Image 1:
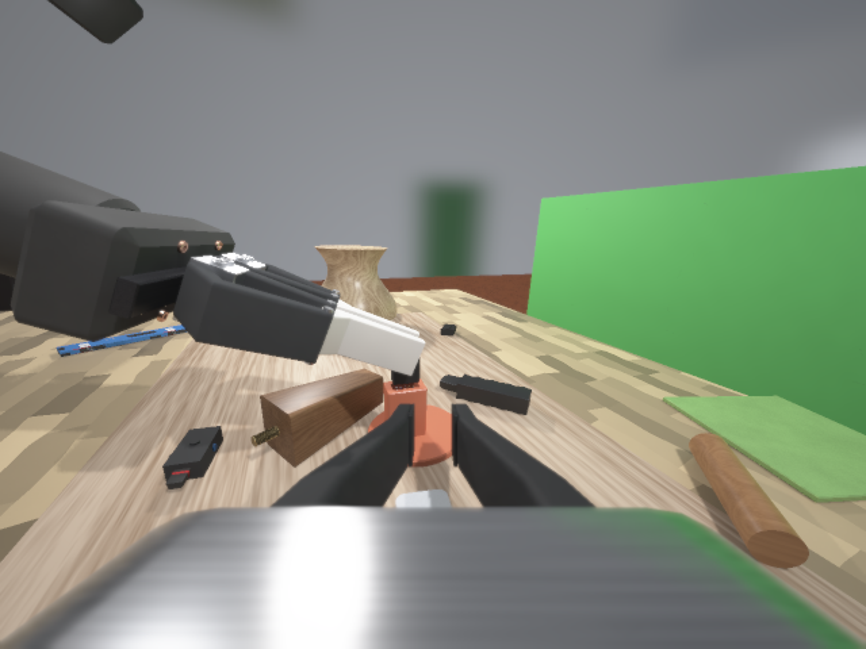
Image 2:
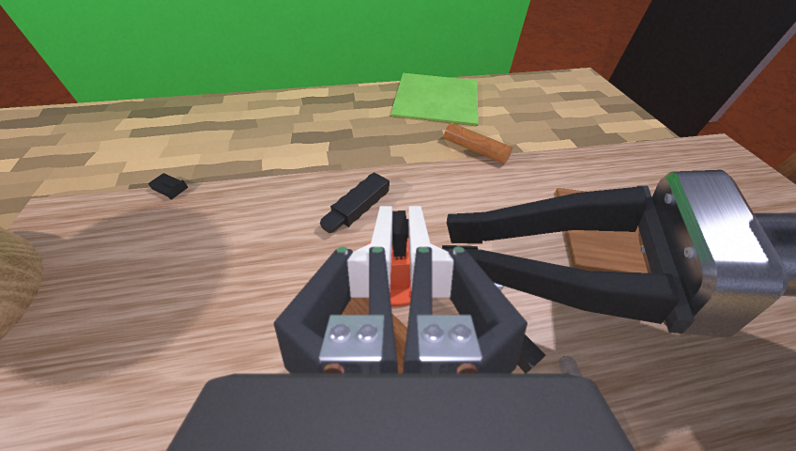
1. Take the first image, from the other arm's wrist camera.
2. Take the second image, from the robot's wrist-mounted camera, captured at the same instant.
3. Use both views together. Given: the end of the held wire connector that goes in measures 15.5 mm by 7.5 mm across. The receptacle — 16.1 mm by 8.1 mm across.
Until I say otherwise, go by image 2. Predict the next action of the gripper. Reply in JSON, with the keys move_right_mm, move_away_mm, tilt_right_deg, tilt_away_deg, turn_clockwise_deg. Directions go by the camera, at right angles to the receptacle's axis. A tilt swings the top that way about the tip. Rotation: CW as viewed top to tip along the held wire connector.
{"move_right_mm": 0.1, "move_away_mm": -0.1, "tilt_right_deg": 0, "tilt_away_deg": 0, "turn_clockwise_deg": 0}
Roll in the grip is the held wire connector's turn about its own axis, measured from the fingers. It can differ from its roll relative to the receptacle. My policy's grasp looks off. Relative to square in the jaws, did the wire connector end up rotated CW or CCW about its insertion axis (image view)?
CCW
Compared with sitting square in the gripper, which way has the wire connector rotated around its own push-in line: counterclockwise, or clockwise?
It has rotated counterclockwise, by 6 degrees.
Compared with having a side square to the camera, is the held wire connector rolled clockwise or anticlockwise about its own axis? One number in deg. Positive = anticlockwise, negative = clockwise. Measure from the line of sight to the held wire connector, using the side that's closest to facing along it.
8
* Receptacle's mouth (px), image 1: (405, 385)
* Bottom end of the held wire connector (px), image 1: (405, 381)
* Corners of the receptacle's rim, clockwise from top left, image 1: (390, 383), (416, 380), (420, 386), (393, 390)
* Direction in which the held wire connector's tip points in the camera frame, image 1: [-0.04, 0.96, 0.29]
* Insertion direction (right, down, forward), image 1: [-0.04, 0.96, 0.29]
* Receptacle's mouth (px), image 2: (398, 249)
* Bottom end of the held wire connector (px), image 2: (398, 246)
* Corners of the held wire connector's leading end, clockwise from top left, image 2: (391, 236), (403, 236), (406, 256), (393, 257)
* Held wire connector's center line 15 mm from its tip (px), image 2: (399, 231)
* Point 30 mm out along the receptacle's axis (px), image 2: (400, 217)
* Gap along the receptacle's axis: 2.6 mm
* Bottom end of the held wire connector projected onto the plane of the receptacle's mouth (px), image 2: (398, 248)
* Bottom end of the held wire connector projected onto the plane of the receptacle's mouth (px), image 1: (405, 385)
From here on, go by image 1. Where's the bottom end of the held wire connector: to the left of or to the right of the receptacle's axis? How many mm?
Right, 0.1 mm
